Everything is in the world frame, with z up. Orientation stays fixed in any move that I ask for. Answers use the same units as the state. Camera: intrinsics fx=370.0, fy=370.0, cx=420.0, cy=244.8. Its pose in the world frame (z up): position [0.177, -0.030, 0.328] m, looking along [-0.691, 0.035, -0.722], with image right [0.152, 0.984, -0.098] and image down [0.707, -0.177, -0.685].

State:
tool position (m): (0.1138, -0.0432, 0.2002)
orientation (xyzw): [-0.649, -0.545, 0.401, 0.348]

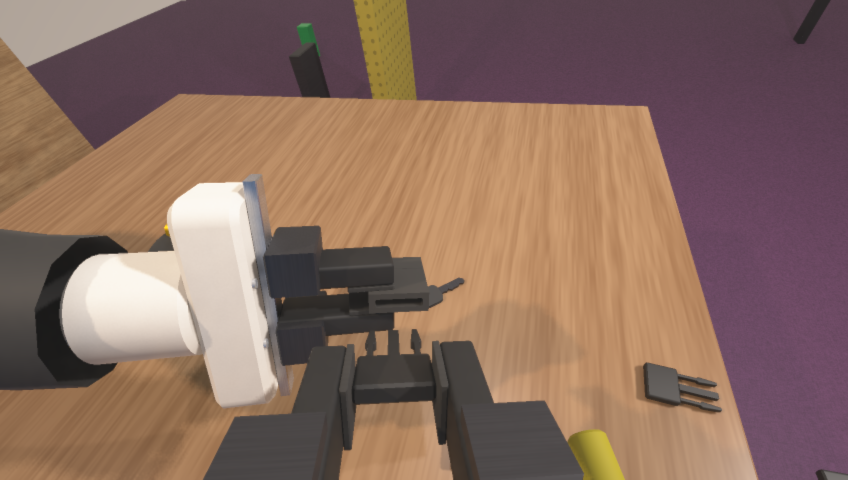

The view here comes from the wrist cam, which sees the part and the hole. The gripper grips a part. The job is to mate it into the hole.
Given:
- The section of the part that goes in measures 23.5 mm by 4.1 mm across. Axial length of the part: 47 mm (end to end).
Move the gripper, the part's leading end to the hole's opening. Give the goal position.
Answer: (0.0912, -0.0393, 0.1910)
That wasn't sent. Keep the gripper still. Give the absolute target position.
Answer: (0.1138, -0.0432, 0.2002)
